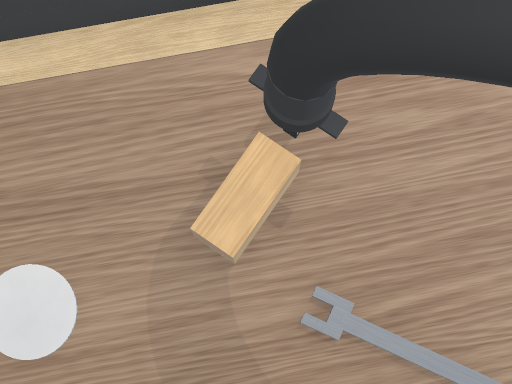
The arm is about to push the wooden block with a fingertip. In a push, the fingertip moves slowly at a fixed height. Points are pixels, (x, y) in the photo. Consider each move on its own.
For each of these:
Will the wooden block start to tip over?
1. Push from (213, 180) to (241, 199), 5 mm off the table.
No.
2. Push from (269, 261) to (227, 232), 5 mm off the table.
No.
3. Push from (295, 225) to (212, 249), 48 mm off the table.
No.
